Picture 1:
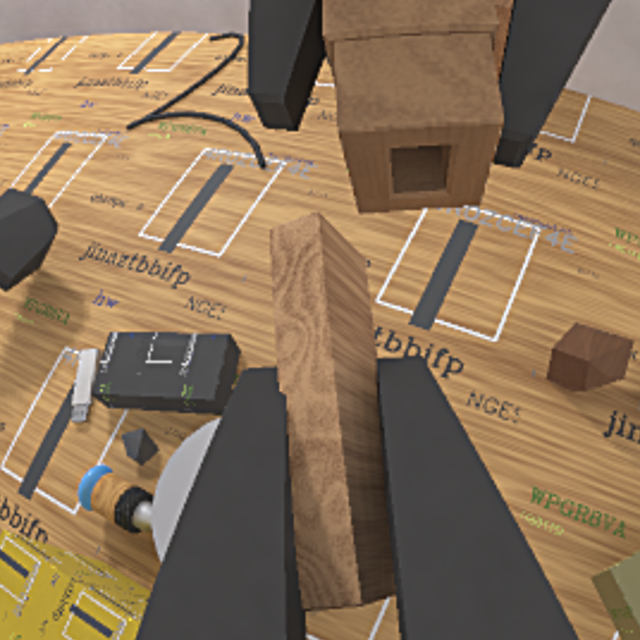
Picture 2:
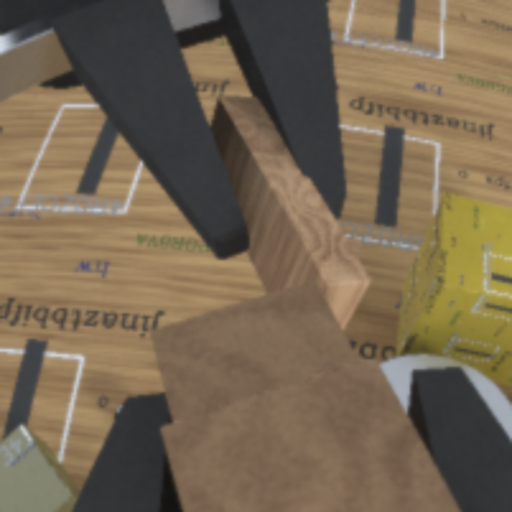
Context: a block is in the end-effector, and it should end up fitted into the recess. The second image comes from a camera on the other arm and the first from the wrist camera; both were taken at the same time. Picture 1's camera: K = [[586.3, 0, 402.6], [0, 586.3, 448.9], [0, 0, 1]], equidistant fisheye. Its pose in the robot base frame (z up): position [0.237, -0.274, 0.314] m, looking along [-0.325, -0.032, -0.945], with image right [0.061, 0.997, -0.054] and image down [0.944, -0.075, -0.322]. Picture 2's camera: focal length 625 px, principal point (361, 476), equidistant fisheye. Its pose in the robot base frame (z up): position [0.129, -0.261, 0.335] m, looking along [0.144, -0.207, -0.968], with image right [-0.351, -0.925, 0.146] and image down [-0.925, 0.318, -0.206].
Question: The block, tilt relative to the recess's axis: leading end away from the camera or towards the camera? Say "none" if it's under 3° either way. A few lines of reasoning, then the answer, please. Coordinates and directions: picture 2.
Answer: Leading end at (332, 317)
50 mm back along its center line: (240, 150)
If it were straight, that would be at (256, 180)
The difference has a component of 36.0 px towards the camera
At about 3.63 px/mm, that's 36.0 / 3.63 = 9.9 mm
Its rear end leans asin(9.9 / 50) = 11° that way, so its leading end points away from the camera
Answer: Away
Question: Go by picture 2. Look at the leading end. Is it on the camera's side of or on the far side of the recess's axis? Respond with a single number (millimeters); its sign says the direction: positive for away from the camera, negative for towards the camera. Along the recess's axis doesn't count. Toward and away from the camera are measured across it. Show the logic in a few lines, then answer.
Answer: Picture 2: leading end at (332, 317), recess at (248, 378)
Picture 1: leading end at (319, 242), recess at (420, 174)
Let g be the gap along the axis, d the offset away from picture 2's camera, and s the offset to the right in picture 2
s ≈ 17.1 mm
In picture 2 it looks 4.8 mm out along the axis: 0.76 g - 0.64 d + 0.07 s = 4.8
In picture 1 it looks 9.8 mm out along the axis: 0.9 g + 0.42 d - 0.11 s = 9.8
Solving: g = 10.0 mm, d = 6.3 mm
Answer: 6.3
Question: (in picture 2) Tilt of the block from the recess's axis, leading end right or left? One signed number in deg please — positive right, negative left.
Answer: 1
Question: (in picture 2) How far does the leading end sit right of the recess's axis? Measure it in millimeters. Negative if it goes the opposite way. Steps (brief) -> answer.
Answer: Leading end at (332, 317), recess at (248, 378)
Gap along the axis ≈ 10.0 mm
Pushed straight in, it lands at (354, 356)
Its miss has a component of 105.3 px right
Scale that way ≈ 6.18 px/mm
Offset = 105.3 / 6.18 = 17.0 mm
Answer: 17.0
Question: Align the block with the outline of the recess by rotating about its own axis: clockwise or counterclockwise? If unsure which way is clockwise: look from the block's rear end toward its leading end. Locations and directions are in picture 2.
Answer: Clockwise
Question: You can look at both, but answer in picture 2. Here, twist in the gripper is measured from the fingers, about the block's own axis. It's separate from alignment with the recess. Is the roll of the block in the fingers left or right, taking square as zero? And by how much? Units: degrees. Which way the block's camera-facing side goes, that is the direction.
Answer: Right, 23°
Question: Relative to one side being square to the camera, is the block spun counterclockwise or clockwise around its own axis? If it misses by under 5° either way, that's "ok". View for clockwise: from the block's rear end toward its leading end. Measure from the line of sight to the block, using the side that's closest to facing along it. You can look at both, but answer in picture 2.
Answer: Counterclockwise
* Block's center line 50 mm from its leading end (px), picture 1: (351, 540)
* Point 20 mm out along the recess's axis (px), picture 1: (430, 284)
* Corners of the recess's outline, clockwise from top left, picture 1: (390, 150), (452, 147), (446, 194), (394, 197)
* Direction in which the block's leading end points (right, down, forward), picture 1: [-0.13, -0.98, 0.17]
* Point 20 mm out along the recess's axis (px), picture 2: (218, 300)
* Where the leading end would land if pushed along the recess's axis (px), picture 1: (317, 190)
